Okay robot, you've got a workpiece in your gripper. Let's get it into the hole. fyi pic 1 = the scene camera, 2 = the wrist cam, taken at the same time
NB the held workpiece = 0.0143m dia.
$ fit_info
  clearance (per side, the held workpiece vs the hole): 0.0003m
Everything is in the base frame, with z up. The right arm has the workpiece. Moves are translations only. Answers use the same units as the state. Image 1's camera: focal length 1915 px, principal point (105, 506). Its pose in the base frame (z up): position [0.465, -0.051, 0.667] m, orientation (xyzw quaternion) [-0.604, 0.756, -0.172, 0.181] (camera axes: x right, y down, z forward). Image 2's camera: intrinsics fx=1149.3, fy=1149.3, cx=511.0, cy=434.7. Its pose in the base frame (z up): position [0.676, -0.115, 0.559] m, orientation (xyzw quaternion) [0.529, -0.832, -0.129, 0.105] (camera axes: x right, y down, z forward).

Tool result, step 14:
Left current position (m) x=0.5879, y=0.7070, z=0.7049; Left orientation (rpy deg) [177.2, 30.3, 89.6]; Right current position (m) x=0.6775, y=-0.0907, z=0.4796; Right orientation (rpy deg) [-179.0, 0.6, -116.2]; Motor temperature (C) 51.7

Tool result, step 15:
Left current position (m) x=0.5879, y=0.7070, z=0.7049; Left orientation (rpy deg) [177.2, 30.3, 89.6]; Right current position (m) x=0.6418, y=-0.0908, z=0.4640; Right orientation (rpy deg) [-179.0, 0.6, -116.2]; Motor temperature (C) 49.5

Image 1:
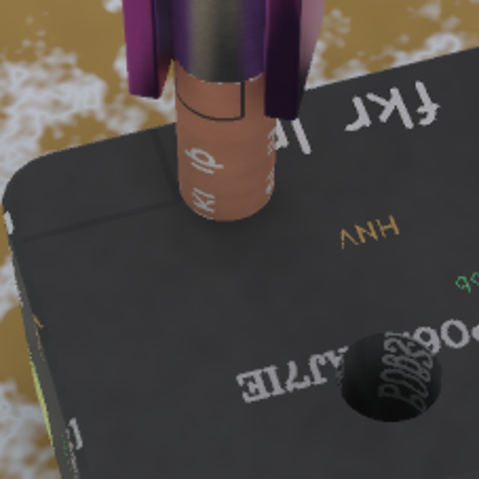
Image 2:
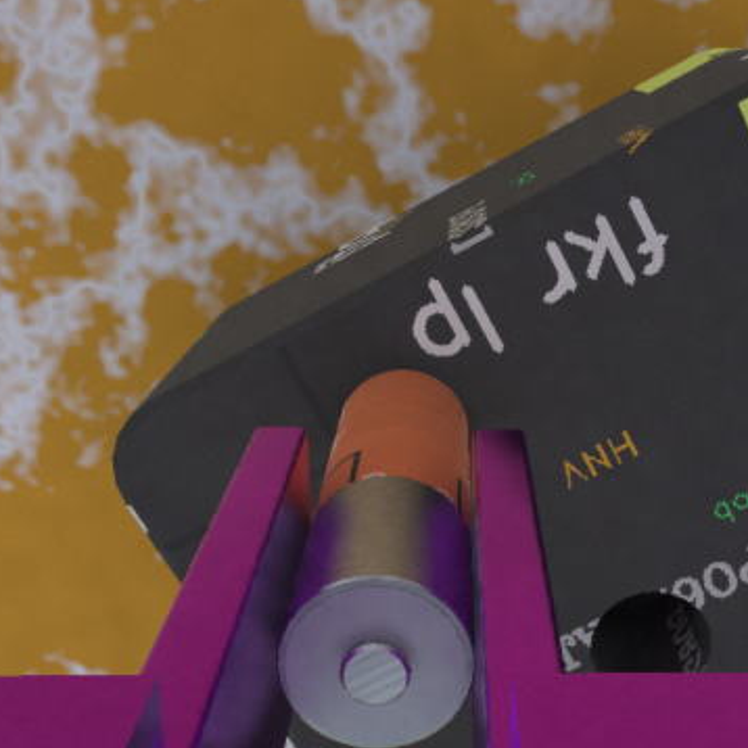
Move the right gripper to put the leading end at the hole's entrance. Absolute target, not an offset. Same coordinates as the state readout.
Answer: x=0.6035, y=-0.1052, z=0.4628

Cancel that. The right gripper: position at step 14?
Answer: x=0.6775, y=-0.0907, z=0.4796

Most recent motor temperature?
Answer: 49.5 C
